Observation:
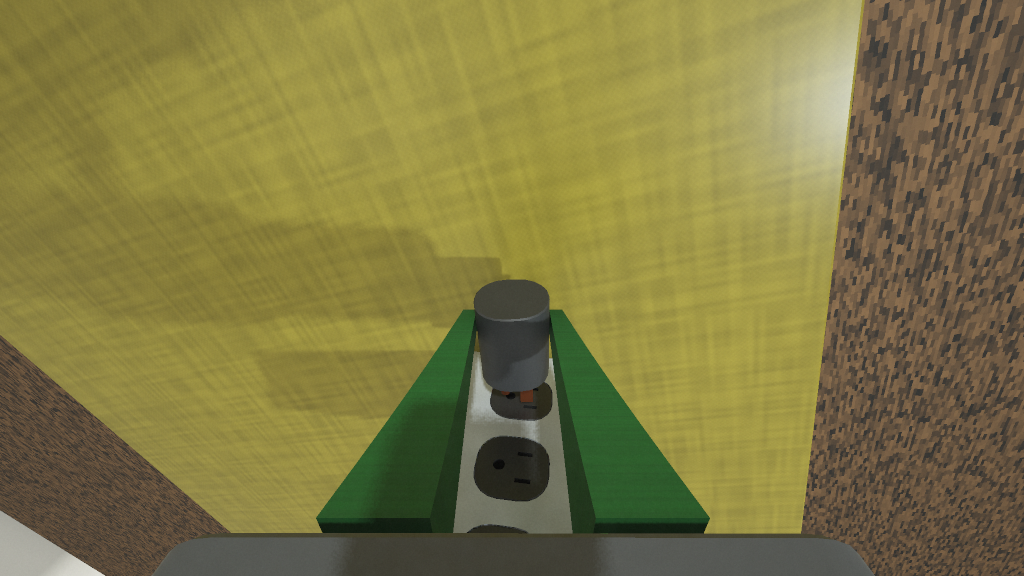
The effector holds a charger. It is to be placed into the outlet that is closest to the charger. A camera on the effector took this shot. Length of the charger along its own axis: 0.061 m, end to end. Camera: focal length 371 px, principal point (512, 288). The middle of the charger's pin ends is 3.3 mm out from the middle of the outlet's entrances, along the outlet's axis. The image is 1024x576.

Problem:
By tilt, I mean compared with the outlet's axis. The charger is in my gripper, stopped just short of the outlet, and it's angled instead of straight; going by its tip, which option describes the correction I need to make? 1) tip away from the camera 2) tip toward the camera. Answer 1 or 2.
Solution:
2
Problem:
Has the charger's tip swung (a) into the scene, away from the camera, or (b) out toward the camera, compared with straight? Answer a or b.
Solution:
a
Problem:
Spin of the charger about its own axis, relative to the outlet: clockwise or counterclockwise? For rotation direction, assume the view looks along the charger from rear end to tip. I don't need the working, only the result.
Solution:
counterclockwise
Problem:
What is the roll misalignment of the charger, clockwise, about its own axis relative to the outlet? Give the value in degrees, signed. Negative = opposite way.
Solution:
-7
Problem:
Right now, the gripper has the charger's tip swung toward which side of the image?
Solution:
Right
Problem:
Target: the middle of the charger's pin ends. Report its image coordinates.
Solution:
(516, 391)
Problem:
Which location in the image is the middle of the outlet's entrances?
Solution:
(521, 396)
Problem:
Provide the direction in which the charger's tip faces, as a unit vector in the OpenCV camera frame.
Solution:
[0.05, 0.83, 0.56]
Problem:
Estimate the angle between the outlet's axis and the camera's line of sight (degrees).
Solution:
43°
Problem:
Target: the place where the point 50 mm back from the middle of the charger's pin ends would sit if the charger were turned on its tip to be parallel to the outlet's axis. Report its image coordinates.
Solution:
(518, 314)
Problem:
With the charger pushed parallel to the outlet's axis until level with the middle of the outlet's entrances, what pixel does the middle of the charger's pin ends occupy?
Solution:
(516, 396)
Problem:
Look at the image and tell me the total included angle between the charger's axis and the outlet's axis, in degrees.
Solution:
5°
